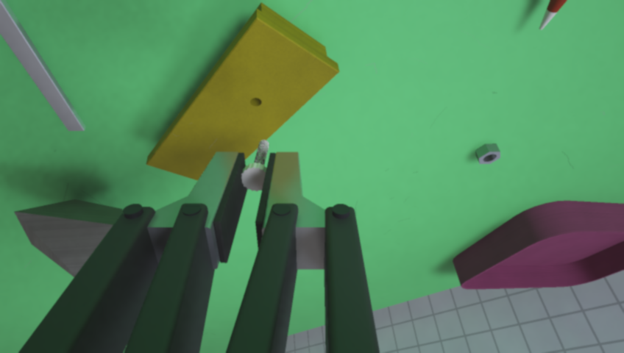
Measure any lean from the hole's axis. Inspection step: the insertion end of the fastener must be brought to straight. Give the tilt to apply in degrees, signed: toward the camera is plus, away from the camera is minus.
24°
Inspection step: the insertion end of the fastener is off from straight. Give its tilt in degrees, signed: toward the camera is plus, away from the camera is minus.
-24°
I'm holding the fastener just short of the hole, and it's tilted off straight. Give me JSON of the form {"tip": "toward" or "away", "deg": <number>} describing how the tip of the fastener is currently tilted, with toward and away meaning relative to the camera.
{"tip": "away", "deg": 24}
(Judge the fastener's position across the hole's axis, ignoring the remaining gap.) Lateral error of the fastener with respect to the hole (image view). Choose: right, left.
Right
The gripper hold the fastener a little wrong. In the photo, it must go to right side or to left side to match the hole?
Left side
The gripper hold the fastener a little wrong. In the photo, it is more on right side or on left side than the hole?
Right side
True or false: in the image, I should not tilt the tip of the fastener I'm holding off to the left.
False
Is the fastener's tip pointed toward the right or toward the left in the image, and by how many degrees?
Toward the right, 8°
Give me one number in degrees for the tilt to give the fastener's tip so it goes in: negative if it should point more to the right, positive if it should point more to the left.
+8°
